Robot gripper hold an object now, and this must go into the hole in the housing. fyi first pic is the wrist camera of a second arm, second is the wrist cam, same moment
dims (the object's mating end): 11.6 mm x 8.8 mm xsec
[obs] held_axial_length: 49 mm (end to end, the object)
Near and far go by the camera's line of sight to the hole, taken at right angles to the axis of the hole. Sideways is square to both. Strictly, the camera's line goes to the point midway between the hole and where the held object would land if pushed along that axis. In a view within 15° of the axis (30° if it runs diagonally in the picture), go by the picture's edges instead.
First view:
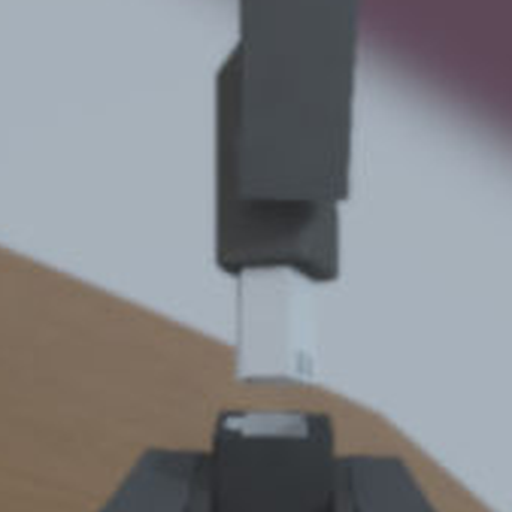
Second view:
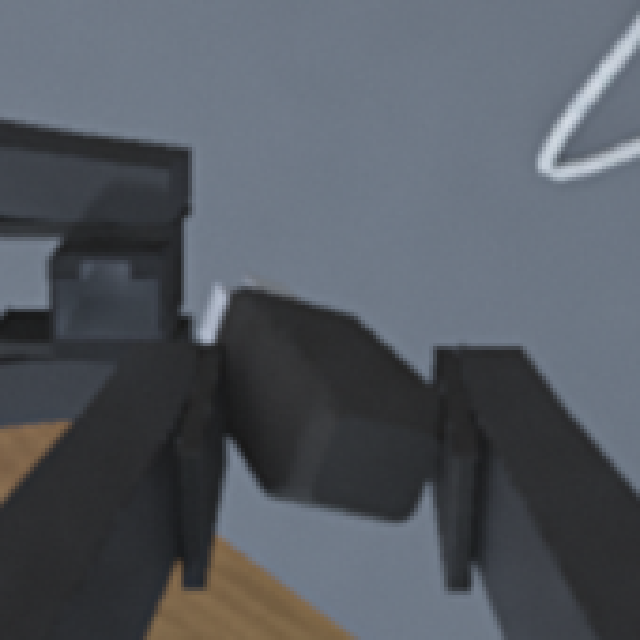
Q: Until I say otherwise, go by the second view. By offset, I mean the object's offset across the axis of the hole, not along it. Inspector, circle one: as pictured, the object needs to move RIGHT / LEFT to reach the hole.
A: Left
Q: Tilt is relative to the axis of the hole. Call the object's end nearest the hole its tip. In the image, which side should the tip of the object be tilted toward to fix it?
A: Right
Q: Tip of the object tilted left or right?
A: Left
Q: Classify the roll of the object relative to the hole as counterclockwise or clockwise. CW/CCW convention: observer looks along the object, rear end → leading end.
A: clockwise
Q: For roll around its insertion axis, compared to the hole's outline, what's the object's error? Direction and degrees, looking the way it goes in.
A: Clockwise 19°
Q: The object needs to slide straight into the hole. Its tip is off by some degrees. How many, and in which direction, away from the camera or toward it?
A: 8 degrees, away from the camera.
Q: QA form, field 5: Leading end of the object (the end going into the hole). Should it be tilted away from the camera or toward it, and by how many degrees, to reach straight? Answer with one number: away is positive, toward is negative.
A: -8°
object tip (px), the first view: (280, 381)
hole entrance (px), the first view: (274, 424)
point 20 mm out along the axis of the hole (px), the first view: (279, 259)
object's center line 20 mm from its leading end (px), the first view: (278, 239)
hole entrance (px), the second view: (106, 308)
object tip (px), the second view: (251, 320)
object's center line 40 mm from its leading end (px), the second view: (346, 433)
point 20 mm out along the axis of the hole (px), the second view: (78, 365)
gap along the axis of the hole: 2 mm
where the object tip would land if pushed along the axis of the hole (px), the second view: (252, 315)
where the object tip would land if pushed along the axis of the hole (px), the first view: (280, 395)
